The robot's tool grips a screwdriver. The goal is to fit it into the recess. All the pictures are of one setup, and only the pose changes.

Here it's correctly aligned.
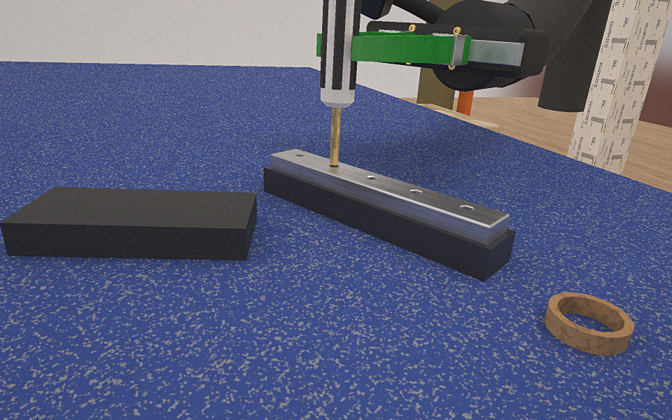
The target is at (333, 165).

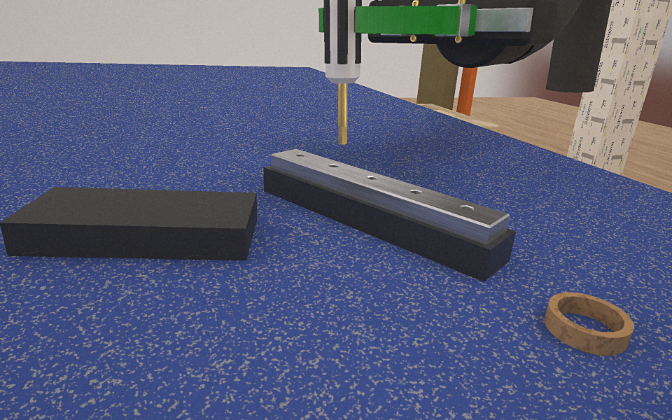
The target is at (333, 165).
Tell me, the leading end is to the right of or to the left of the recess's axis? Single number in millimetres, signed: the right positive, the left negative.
4.4

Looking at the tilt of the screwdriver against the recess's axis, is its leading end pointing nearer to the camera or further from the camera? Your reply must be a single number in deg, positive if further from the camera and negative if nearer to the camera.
-0.4

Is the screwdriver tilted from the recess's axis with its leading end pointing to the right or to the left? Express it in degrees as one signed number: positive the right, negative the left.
3.2

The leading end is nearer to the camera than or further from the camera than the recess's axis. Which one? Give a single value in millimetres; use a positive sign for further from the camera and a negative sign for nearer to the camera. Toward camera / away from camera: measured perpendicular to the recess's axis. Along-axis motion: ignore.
-2.6
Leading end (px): (342, 143)
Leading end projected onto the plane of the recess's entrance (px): (341, 167)

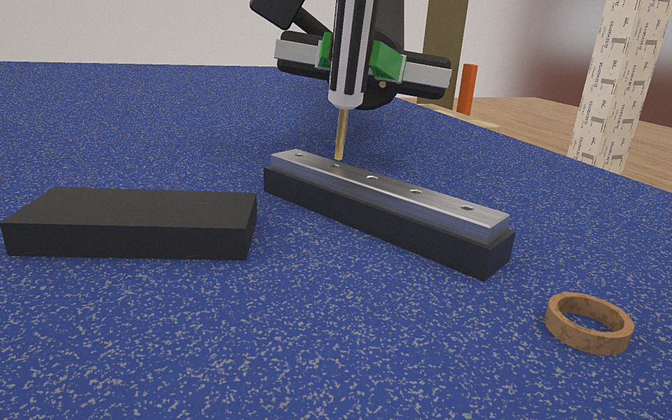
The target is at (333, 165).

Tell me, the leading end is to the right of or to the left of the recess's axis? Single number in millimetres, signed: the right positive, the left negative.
2.4

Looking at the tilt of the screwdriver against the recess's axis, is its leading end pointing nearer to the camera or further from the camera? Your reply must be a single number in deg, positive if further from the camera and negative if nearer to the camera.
14.7

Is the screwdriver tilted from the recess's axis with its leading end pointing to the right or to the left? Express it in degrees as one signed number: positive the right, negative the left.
-3.1

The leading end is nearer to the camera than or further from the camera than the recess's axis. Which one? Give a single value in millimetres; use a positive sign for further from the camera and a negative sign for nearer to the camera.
2.9
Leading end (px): (338, 158)
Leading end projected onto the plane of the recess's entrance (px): (337, 164)

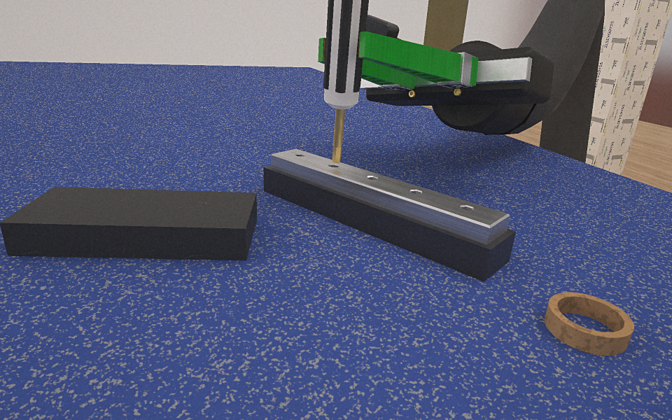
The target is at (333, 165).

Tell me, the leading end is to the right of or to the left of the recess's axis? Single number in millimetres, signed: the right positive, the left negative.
1.4

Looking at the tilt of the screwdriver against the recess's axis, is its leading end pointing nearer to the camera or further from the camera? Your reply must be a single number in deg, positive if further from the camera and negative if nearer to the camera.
9.4

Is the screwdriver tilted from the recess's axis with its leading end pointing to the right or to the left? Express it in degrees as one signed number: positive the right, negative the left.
-1.1

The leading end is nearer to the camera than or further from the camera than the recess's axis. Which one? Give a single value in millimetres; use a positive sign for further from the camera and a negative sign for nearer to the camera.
0.4
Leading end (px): (336, 161)
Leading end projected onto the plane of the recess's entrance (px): (336, 165)

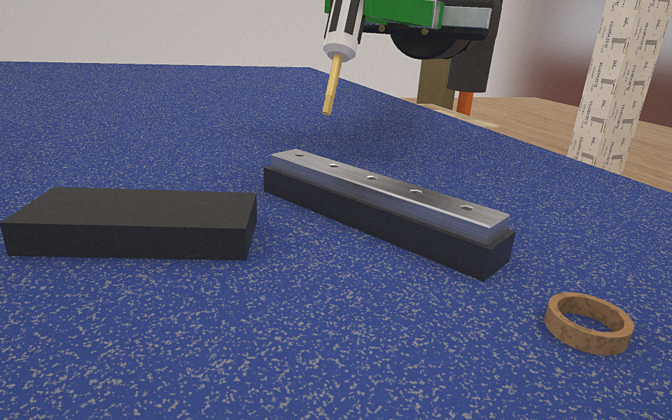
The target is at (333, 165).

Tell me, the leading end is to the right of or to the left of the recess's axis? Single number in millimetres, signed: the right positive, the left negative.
-5.8

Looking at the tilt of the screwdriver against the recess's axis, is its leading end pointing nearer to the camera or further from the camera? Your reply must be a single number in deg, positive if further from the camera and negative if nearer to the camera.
-29.7

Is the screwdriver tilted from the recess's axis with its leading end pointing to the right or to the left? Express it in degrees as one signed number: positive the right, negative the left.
-8.9

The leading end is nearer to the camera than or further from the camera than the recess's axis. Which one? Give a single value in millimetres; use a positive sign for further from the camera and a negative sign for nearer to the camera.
-5.4
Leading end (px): (326, 114)
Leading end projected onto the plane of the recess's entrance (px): (323, 168)

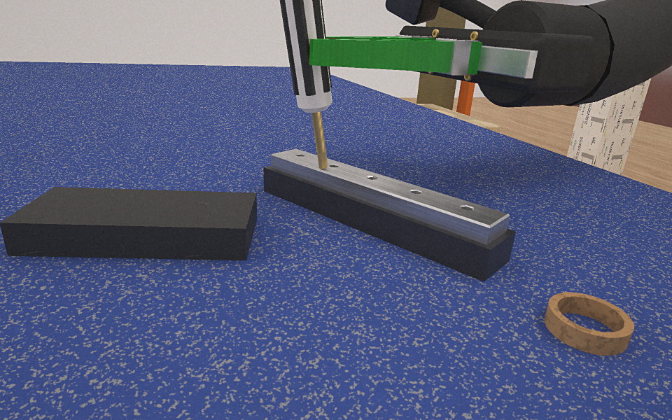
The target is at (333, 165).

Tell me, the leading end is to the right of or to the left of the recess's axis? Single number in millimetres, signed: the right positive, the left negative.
-5.8

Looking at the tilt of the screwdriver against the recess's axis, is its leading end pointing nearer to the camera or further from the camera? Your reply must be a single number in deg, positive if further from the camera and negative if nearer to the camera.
5.5

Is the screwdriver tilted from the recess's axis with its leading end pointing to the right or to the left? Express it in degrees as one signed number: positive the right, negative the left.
9.4

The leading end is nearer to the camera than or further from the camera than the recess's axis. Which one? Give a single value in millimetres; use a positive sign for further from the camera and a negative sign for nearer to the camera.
-6.3
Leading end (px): (323, 167)
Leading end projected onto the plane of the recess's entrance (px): (323, 168)

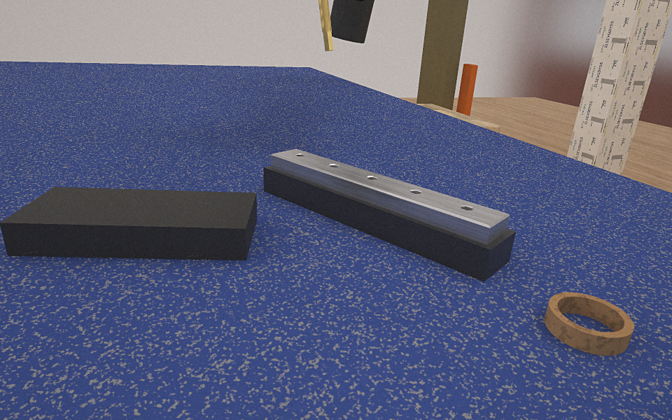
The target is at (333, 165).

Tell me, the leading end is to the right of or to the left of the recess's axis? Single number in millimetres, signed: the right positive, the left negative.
-5.7

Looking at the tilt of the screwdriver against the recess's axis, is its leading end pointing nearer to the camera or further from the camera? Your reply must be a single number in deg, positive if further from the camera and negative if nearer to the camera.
-2.6

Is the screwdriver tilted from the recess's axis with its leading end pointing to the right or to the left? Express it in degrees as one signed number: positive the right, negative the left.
9.9

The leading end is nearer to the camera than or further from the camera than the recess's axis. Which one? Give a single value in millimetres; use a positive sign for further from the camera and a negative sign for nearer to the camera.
9.9
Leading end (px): (329, 51)
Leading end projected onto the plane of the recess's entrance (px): (324, 160)

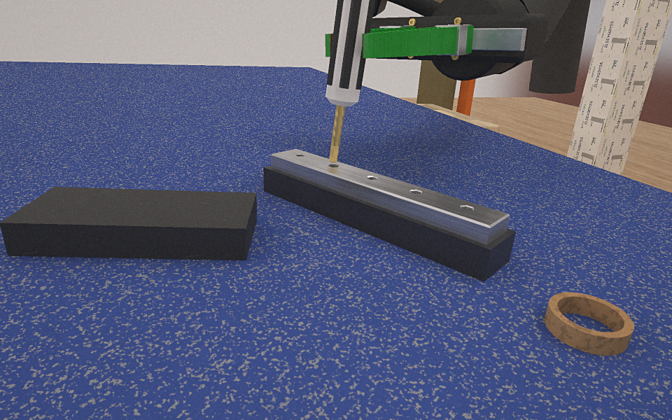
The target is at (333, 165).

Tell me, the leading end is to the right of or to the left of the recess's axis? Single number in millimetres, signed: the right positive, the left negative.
-0.6

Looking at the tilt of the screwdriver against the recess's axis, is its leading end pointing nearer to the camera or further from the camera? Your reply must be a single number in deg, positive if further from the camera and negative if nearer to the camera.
0.2

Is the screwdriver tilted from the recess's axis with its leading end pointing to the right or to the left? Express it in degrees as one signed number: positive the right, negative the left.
-5.1

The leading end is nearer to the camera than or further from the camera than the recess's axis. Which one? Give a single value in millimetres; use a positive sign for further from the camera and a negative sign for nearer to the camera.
4.0
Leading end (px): (332, 161)
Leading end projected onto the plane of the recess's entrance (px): (332, 163)
